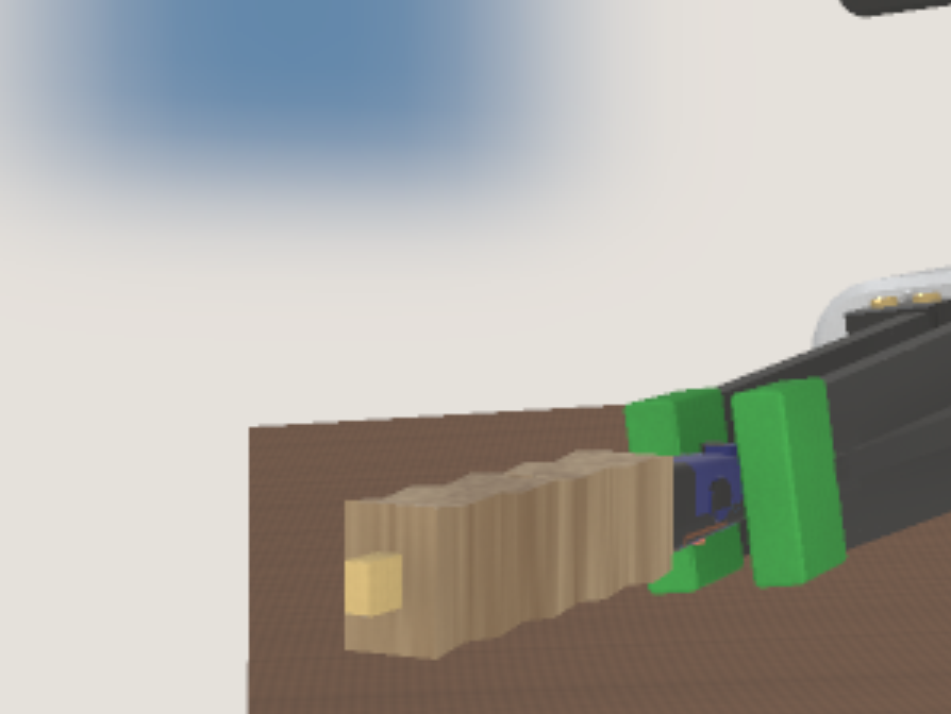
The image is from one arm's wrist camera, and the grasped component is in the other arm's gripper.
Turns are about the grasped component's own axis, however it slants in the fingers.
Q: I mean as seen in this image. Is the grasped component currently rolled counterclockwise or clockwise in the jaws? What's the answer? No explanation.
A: clockwise

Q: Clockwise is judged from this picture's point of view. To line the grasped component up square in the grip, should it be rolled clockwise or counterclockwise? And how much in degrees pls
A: counterclockwise, 8°
